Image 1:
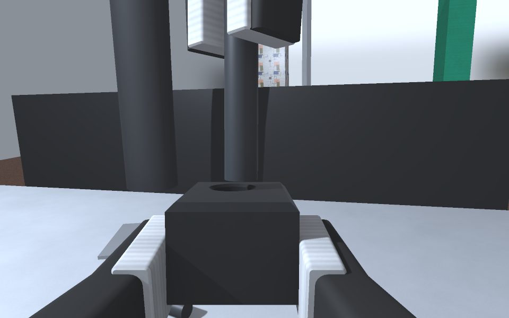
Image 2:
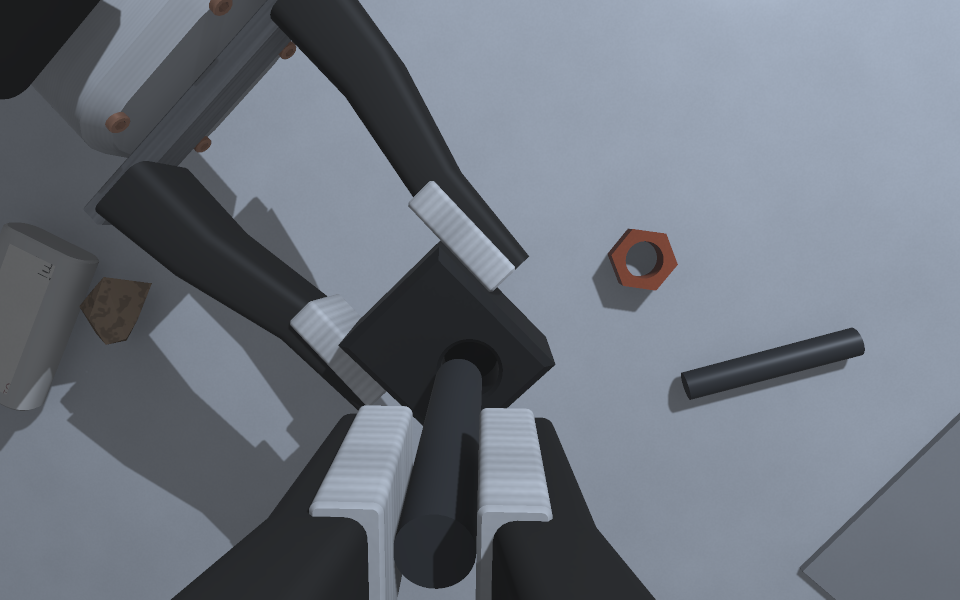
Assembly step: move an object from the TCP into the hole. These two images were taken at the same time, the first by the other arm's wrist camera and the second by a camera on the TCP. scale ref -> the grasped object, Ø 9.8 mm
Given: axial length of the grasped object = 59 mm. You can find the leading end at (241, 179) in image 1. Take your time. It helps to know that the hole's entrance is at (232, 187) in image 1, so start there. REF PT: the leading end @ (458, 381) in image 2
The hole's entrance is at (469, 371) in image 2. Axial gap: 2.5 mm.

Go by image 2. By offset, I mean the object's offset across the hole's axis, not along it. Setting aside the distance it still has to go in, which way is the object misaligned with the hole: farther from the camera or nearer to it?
Farther
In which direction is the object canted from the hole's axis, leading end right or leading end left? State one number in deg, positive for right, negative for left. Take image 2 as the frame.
0
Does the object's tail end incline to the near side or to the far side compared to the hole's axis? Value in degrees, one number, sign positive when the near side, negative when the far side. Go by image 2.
0
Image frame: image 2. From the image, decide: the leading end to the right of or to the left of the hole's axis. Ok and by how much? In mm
2.1 mm left
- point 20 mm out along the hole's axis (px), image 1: (232, 119)
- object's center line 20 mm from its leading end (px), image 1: (241, 111)
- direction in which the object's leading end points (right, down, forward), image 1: [0.00, 1.00, 0.08]
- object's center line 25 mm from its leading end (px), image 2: (451, 431)
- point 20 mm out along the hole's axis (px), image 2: (466, 406)
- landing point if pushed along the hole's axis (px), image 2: (459, 377)
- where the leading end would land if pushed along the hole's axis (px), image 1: (241, 187)
